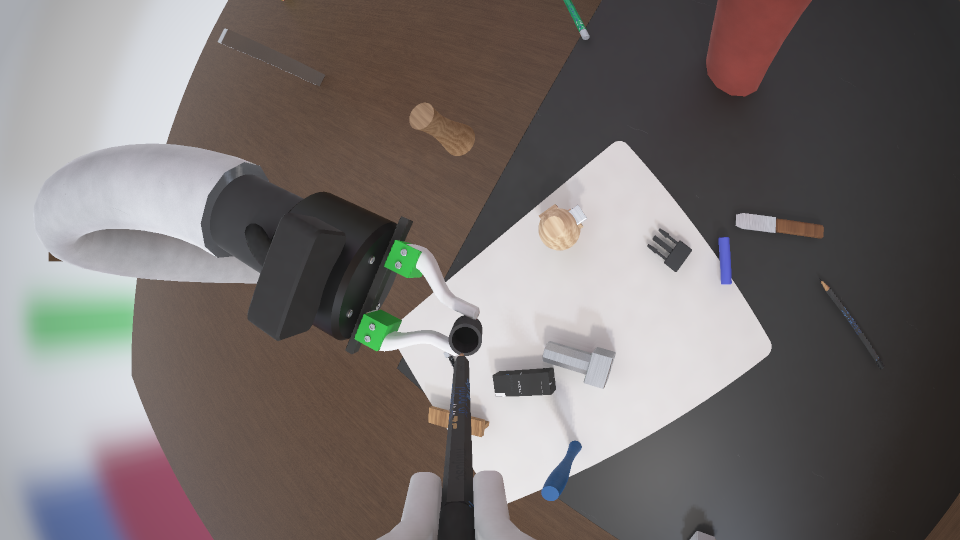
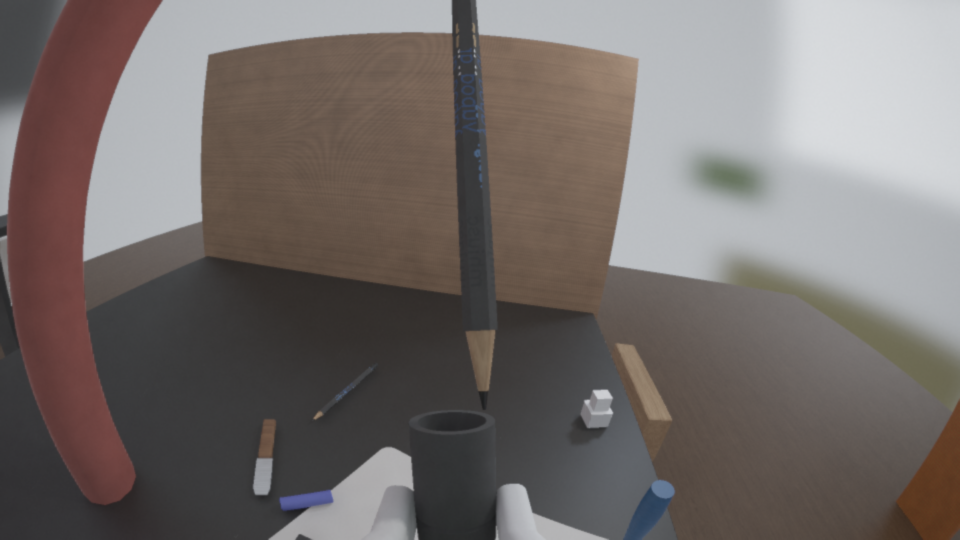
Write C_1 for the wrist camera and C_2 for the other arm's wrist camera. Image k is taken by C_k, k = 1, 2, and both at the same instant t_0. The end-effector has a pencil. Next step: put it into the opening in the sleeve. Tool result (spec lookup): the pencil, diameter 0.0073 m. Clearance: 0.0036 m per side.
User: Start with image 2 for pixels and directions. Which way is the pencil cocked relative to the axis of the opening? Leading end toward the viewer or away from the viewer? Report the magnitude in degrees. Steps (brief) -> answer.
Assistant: Leading end at (484, 409)
50 mm back along its center line: (472, 182)
If it were straight, that would be at (478, 179)
The difference has a component of 3.3 px away from the viewer
At about 1.47 px/mm, that's 3.3 / 1.47 = 2.2 mm
Its tail end leans asin(2.2 / 50) = 3° that way, so its leading end points toward the viewer
So: 3° toward

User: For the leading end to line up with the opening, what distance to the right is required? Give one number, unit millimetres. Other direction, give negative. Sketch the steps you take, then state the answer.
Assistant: Leading end at (484, 409), opening at (451, 420)
Gap along the axis ≈ 2.0 mm
Pushed straight in, it lands at (484, 418)
Its miss has a component of 32.8 px to the right
Scale that way ≈ 4.72 px/mm
Offset = 32.8 / 4.72 = 6.9 mm
So: -6.9

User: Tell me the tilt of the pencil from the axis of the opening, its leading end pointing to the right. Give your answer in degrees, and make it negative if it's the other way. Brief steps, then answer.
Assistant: Leading end at (484, 409)
50 mm back along its center line: (472, 182)
If it were straight, that would be at (478, 179)
The difference has a component of 5.3 px to the left
At about 4.48 px/mm, that's 5.3 / 4.48 = 1.2 mm
Its tail end leans asin(1.2 / 50) = 1° that way, so its leading end points to the right
So: 1

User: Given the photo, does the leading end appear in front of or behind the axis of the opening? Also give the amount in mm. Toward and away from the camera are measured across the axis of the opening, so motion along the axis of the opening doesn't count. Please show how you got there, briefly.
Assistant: Image 2: leading end at (484, 409), opening at (451, 420)
Image 1: leading end at (462, 353), opening at (465, 340)
Let g be the gap along the axis, d the offset away from image 2's camera, and s the offset to the right in image 2
s ≈ 6.9 mm
In image 2 it looks 2.2 mm out along the axis: 0.96 g + 0.29 d - 0.01 s = 2.2
In image 1 it looks -0.1 mm across the axis (right is positive): 0.98 d - 0.2 s = -0.1
Solving: g = 2.0 mm, d = 1.3 mm
So: 1.3 mm behind
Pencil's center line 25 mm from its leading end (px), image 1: (461, 366)
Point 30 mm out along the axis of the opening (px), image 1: (461, 354)
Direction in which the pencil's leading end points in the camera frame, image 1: [-0.03, -0.06, 1.00]
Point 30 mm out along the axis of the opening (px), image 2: (447, 279)
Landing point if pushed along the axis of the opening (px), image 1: (462, 352)

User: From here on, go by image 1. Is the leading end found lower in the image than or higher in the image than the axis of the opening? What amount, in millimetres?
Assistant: 6.9 mm lower

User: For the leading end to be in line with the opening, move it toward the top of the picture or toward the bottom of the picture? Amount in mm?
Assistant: 6.9 mm up
